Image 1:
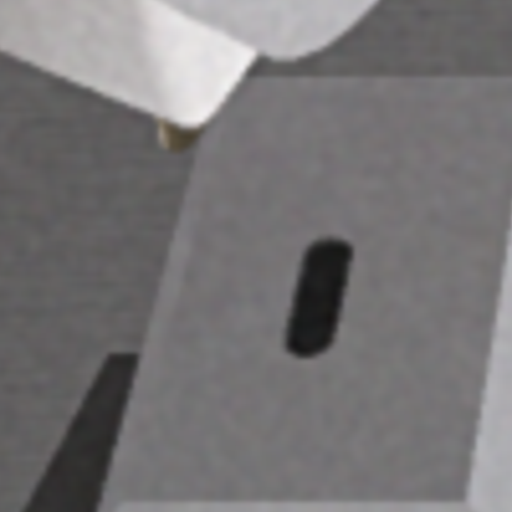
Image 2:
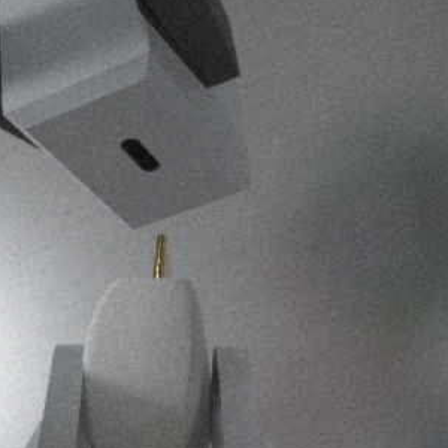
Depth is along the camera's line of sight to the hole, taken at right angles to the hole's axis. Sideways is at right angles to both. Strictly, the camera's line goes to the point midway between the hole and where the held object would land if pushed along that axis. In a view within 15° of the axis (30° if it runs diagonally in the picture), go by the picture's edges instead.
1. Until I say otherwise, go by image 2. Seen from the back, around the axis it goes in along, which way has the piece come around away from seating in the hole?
Clockwise

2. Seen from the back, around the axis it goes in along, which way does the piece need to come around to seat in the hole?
Counterclockwise

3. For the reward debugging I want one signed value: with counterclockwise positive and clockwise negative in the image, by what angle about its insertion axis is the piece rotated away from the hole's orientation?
-21°

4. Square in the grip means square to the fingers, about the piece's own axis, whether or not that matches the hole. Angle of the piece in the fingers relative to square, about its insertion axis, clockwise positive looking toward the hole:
-7°

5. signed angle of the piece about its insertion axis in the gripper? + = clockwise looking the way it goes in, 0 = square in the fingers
-7°

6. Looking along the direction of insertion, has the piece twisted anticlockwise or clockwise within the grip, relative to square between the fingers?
anticlockwise

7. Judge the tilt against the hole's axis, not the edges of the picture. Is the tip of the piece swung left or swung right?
It's swung right.

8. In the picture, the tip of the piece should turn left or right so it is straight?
left

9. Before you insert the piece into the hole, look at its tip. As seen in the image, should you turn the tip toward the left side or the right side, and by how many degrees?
The left side, 10 degrees

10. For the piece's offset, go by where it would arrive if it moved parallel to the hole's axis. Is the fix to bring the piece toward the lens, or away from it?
Away from the lens, 1 mm.

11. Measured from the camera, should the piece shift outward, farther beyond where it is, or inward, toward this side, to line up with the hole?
Outward

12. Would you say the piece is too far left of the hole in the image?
No

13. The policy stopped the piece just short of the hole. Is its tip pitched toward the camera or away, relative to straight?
Its tip is pitched away from the camera.

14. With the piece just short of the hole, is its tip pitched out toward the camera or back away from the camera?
Back away from the camera
